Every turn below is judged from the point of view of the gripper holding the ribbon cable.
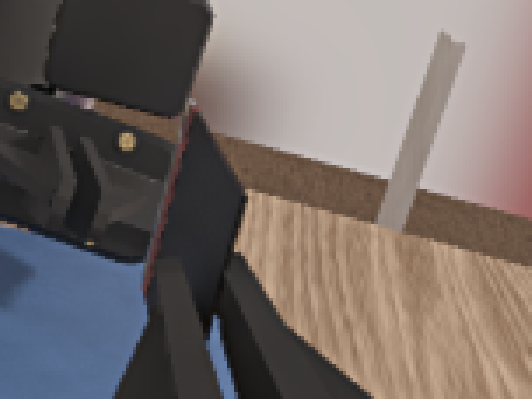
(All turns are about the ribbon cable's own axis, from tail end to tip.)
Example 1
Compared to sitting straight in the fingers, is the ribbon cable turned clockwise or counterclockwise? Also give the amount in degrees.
clockwise, 19°
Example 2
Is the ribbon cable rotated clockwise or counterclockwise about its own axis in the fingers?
clockwise
